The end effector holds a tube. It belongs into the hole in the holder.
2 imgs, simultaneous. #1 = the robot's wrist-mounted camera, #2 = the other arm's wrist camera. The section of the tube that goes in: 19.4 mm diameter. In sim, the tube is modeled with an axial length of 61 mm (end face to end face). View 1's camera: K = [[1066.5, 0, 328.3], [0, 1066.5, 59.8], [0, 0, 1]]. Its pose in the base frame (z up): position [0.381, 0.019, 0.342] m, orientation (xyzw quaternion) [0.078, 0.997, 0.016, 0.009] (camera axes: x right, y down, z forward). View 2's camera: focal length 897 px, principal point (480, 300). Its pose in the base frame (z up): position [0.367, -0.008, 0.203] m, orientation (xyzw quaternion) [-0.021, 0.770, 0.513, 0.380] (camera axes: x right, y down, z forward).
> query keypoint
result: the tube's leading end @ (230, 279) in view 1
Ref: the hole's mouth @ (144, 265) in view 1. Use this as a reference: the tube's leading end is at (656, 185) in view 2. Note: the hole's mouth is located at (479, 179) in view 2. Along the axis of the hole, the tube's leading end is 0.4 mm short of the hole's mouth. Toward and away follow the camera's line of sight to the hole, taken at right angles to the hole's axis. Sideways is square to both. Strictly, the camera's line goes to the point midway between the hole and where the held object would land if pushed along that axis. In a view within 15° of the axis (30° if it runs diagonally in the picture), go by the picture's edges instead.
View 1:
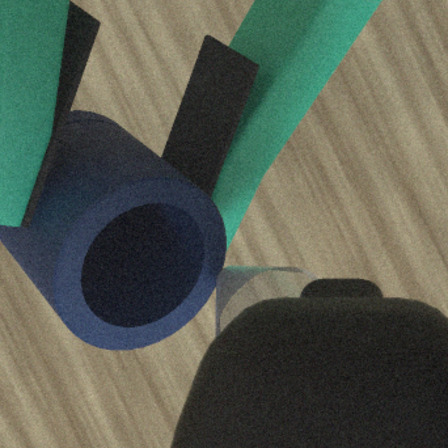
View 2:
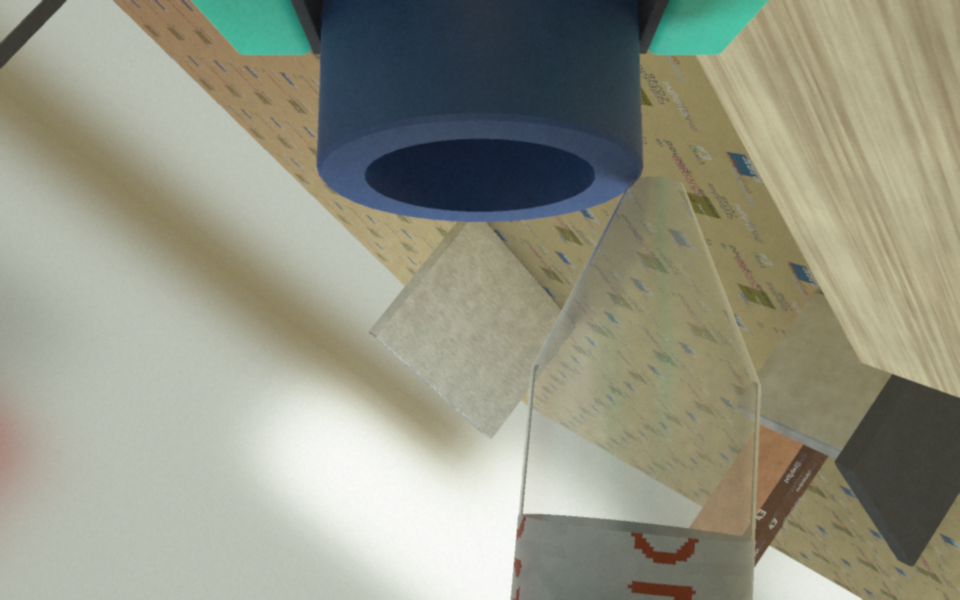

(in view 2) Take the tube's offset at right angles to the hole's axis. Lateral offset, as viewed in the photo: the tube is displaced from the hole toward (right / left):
Right
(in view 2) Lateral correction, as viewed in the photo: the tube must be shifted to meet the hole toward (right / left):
Left
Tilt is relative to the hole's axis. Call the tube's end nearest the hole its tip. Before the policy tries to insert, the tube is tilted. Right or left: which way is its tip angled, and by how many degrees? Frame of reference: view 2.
Right, 6 degrees
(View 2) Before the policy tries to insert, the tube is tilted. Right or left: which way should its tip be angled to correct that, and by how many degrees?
Left, 6 degrees
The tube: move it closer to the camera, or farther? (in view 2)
Closer
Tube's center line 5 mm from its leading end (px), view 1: (242, 292)
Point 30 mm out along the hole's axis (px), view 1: (238, 360)
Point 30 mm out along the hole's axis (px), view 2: (479, 525)
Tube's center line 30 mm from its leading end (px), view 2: (633, 528)
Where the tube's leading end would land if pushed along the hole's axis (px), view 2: (655, 181)
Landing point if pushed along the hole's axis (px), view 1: (228, 278)
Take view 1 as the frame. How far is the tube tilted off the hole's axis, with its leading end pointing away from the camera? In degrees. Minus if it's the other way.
5
